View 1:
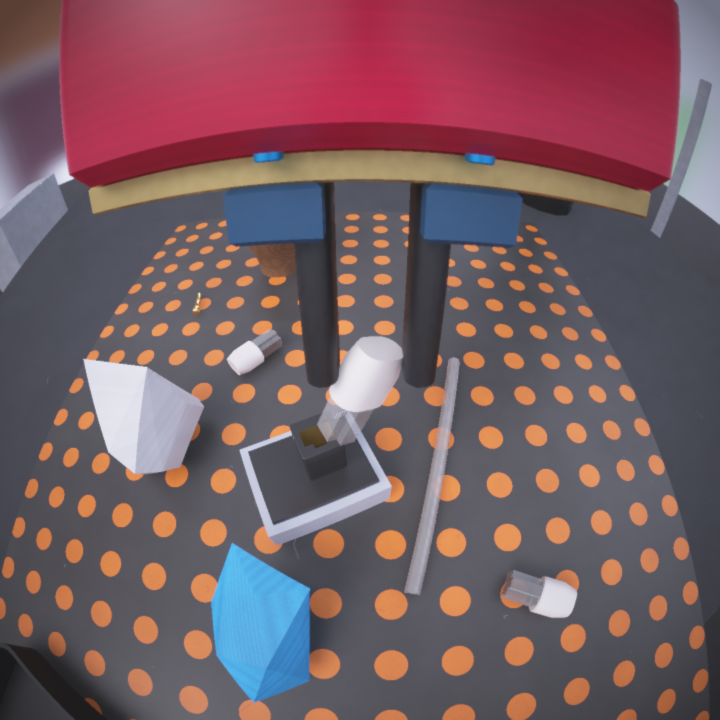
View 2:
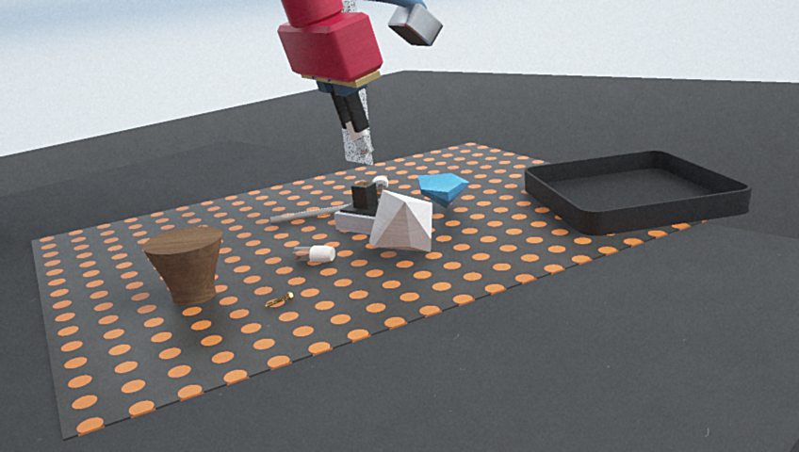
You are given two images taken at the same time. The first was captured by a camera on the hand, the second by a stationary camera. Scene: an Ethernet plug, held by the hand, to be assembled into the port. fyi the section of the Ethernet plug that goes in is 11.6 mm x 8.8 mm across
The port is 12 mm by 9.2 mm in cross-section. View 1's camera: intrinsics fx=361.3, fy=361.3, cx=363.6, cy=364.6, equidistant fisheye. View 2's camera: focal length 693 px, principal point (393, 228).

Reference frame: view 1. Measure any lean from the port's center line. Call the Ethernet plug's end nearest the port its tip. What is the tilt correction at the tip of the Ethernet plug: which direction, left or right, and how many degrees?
Right, 24°
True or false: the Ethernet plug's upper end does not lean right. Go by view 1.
false
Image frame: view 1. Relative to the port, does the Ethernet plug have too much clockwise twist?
No.
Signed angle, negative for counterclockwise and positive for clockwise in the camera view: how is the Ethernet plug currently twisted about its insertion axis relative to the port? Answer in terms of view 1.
-5°
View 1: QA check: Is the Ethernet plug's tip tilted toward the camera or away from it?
The tip is tilted 7° toward the camera.
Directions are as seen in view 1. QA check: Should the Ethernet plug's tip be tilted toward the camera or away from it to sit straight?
The tip should be tilted 7° away from the camera.
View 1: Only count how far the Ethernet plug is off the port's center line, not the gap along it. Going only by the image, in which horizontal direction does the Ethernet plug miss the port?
Rightward
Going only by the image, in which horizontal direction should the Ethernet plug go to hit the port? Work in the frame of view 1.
Leftward
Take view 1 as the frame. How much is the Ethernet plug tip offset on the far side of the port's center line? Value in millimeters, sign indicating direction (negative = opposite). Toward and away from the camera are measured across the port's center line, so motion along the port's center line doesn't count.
-14.2
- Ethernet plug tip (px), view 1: (338, 430)
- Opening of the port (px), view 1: (316, 433)
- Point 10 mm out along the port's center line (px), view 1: (313, 419)
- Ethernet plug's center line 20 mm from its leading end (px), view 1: (363, 383)
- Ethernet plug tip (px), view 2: (367, 153)
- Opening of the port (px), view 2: (363, 184)
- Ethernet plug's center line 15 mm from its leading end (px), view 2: (360, 138)
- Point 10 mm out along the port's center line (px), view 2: (362, 173)
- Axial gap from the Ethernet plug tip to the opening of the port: 23.9 mm
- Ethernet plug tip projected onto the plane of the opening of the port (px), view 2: (370, 178)
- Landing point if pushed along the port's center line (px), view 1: (342, 463)
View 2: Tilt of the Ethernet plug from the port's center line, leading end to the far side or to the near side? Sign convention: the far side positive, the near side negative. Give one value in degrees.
-16
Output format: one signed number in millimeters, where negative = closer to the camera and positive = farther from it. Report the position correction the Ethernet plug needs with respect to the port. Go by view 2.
-14.5
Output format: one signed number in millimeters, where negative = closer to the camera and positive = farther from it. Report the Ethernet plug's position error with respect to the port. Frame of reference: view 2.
14.5
